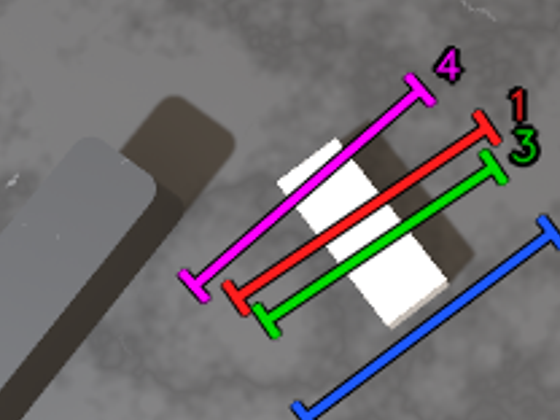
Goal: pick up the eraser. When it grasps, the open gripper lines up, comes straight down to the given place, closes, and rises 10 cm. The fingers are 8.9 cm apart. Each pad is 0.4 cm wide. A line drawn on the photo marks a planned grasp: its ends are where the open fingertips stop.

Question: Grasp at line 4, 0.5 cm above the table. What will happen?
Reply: It's held firmly, and lifts cleanly.
